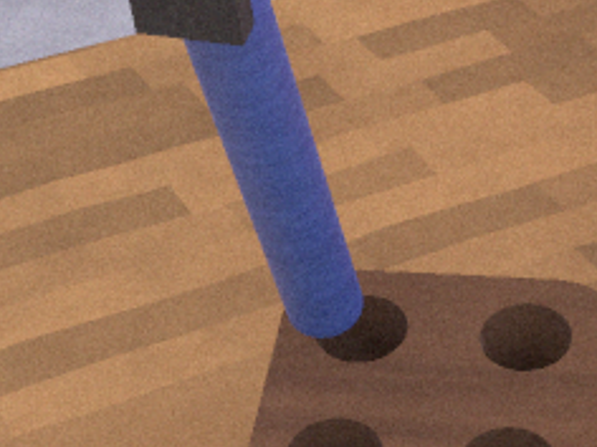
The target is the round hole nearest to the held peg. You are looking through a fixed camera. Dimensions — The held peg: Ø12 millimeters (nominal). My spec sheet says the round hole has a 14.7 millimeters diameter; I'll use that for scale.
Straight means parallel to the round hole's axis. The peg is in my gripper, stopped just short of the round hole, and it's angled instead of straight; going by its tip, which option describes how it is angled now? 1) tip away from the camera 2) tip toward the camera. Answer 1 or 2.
1
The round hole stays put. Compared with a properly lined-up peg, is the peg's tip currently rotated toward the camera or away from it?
The tip is rotated 13° away from the camera.
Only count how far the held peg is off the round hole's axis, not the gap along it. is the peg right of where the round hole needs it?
no
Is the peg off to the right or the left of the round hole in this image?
The left
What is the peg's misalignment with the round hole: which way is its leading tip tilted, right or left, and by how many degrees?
Right, 5 degrees
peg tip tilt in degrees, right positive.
5
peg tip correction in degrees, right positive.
-5
